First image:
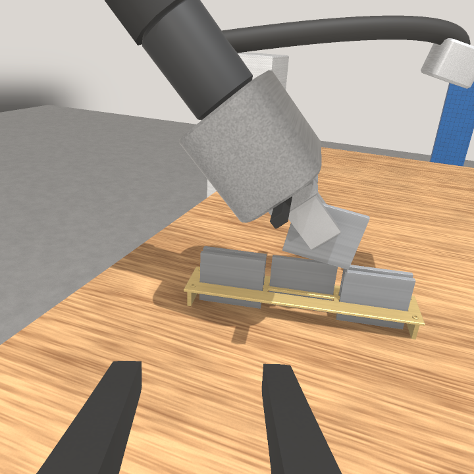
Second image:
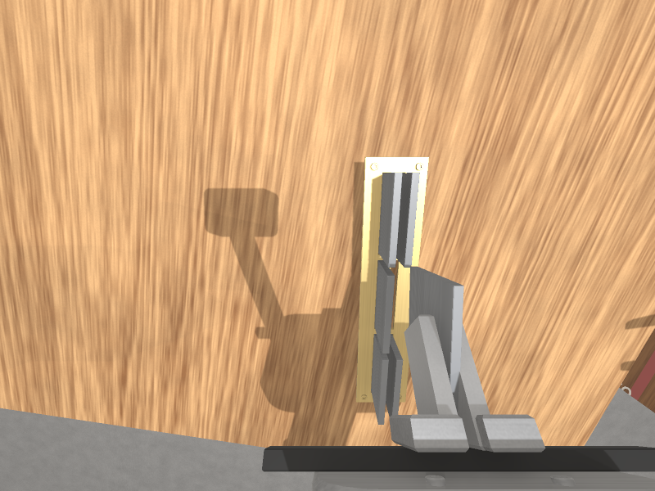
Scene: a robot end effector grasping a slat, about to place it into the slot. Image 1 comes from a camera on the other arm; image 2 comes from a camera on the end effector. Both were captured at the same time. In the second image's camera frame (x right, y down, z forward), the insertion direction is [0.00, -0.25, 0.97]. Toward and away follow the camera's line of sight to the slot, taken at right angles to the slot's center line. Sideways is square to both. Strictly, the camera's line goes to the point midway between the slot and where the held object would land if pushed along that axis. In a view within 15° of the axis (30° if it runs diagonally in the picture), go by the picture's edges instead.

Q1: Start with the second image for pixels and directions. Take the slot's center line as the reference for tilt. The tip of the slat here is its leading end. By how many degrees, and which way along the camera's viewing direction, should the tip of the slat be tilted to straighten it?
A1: 7° toward the camera

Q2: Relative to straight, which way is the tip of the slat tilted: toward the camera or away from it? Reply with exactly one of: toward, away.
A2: away

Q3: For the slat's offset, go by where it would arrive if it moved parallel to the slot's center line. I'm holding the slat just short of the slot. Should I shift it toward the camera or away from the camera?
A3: I should shift it away from the camera.

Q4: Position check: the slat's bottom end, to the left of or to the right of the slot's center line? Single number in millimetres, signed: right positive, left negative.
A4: 5.3

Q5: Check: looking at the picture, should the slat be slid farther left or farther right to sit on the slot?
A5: Farther left

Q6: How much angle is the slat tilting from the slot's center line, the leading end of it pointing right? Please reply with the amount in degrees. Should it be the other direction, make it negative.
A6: -7

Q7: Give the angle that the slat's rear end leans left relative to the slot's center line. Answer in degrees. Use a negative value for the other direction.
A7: -7
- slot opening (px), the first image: (300, 294)
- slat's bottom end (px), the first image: (315, 259)
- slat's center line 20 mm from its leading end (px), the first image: (323, 235)
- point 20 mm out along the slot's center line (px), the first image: (303, 271)
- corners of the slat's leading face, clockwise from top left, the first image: (282, 248), (348, 267), (348, 270), (282, 250)
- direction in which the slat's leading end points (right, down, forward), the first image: [-0.22, 0.85, 0.48]
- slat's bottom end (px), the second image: (412, 312)
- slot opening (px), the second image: (392, 296)
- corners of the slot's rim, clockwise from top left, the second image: (391, 260), (398, 260), (393, 329), (386, 329)
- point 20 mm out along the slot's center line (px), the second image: (401, 311)
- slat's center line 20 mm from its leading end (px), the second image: (429, 327)
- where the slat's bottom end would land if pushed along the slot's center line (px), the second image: (396, 286)
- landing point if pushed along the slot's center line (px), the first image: (309, 297)
